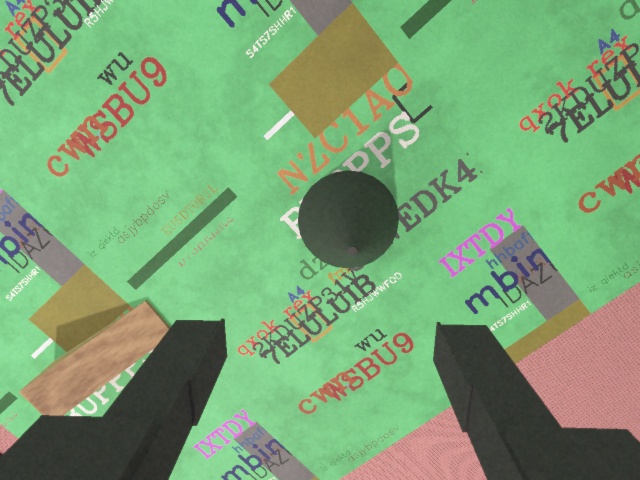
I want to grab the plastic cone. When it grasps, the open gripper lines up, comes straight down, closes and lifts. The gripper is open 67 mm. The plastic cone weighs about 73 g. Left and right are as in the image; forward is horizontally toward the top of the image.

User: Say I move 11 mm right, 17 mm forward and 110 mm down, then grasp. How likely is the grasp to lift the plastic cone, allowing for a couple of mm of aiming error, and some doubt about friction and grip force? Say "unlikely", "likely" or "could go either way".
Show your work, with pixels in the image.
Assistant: Open fingertips: [291, 210] and [409, 211]
Their height above the table: 39 mm
Way in: clear.
The fingers overlap it by 12 mm from their tips.
They meet a corner or a slope.
That's too steep for friction to hold.
Answer: unlikely

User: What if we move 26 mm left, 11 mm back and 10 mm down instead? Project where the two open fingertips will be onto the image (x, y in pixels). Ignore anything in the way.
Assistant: [162, 349] and [350, 353]

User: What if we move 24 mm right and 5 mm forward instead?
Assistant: [299, 325] and [512, 329]
